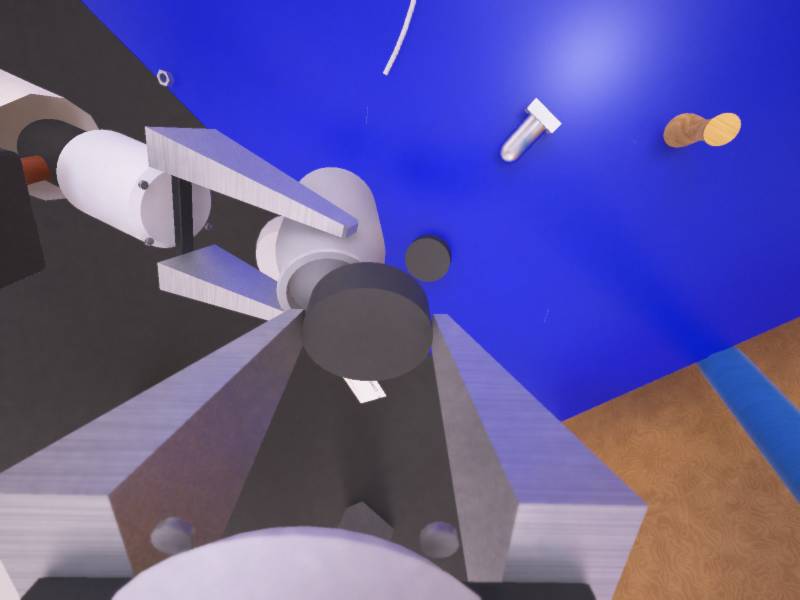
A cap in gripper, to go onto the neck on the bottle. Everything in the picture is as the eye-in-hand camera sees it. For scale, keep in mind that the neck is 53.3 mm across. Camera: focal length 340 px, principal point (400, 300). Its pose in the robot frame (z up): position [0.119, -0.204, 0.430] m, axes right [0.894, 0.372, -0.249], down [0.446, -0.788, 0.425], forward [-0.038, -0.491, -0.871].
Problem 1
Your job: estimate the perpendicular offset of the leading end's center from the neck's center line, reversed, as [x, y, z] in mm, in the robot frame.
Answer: [-17.1, -6.4, 7.6]
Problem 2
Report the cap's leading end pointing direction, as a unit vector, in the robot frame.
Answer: [-0.34, 0.10, -0.94]
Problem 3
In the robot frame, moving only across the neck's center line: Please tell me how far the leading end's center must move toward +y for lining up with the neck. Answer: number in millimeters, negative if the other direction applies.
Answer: -6.4
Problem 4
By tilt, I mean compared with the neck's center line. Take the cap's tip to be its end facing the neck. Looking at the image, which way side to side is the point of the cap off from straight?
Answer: Right
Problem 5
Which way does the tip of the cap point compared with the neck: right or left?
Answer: Right
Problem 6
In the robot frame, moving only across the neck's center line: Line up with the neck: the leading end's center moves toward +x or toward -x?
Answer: -x
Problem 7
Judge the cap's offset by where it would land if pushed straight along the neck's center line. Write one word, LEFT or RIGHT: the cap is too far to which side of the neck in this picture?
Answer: RIGHT
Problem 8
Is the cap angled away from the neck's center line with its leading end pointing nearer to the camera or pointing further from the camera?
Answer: Nearer
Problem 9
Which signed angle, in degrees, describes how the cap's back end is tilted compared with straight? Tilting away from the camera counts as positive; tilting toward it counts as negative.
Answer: +4°
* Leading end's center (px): (369, 312)
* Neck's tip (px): (329, 295)
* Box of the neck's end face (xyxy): [278, 252, 378, 332]
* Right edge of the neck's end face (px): (378, 294)
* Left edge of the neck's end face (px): (278, 296)
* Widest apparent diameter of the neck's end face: 100 px
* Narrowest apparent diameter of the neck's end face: 81 px
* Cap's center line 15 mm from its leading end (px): (368, 333)
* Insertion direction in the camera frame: [-0.14, -0.57, 0.81]
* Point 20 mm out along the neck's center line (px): (328, 319)
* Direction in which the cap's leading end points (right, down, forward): [-0.03, -0.63, 0.78]
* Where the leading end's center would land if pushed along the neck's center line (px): (367, 294)
